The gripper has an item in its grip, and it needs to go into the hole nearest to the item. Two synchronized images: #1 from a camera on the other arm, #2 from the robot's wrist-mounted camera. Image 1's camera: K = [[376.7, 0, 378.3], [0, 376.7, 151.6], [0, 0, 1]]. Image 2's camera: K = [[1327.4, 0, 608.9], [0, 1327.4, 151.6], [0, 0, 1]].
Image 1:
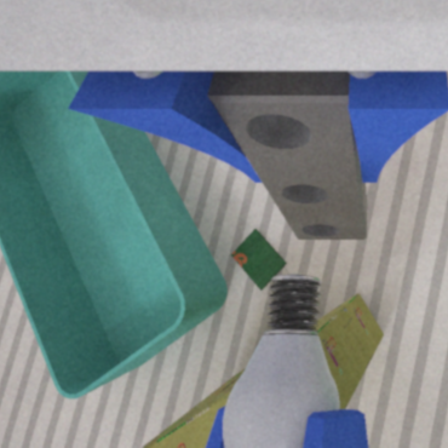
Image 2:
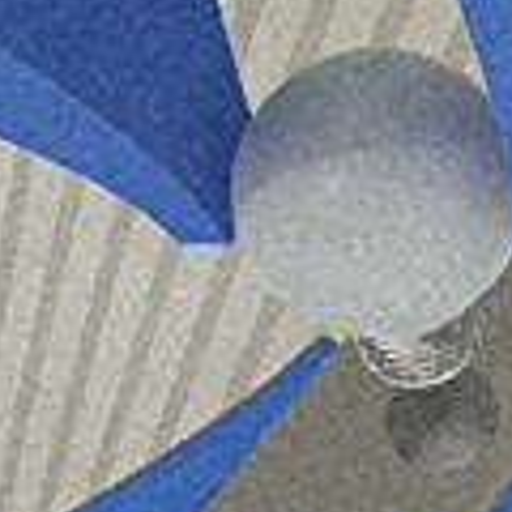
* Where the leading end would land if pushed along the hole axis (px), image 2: (442, 414)
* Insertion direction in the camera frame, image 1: [0.00, -0.87, 0.50]
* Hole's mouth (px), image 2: (442, 415)

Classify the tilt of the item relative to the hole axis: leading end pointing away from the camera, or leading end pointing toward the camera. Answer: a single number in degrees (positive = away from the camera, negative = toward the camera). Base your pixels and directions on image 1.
-0.3

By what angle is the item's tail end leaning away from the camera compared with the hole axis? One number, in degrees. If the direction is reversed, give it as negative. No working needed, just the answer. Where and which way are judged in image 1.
0.3
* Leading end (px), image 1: (296, 279)
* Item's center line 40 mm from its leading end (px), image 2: (364, 131)
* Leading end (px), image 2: (419, 331)
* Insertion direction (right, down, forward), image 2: [-0.01, 0.53, 0.85]

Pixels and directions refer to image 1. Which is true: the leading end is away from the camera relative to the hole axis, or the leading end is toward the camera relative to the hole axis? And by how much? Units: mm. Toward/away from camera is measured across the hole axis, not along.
0 mm
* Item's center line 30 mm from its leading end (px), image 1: (283, 412)
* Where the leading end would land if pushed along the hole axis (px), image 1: (305, 194)

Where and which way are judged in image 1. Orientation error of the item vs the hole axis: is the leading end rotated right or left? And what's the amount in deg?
Left, 0.3°
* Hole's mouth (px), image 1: (305, 194)
